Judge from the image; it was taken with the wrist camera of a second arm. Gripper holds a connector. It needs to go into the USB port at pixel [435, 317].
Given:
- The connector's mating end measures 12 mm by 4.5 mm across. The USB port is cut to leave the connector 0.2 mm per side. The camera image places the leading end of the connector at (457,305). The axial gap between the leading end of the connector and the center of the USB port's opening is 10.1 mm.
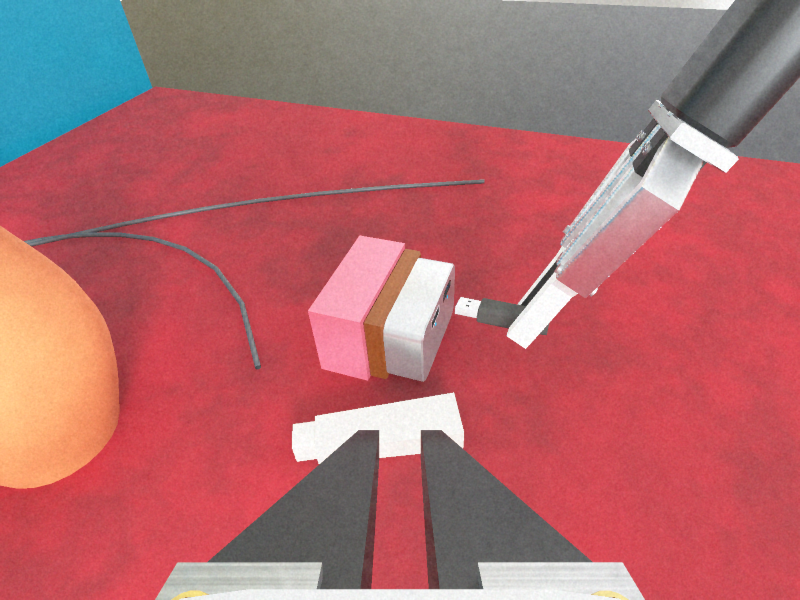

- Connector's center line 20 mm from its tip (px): (494,312)
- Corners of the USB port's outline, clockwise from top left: (438,306), (438,312), (432,328), (432,321)
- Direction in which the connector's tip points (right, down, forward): [-0.94, -0.19, 0.28]
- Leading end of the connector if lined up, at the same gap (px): (453,320)
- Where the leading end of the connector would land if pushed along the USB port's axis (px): (439,301)

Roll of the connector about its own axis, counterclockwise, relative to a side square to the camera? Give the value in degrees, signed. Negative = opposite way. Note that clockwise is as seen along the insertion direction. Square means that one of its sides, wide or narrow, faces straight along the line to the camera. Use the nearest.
27.6

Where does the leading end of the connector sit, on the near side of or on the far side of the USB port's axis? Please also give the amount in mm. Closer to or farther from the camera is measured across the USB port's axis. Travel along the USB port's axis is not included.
Can't tell exactly from this view: somewhere between 3 mm to the near side and 9 mm to the far side. A closer look or another angle would help.

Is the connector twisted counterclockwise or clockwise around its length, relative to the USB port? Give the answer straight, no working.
Clockwise

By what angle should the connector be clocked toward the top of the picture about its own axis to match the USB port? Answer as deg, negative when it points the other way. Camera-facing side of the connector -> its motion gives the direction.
-16.4

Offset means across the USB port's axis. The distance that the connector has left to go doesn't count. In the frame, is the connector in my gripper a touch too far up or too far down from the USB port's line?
up
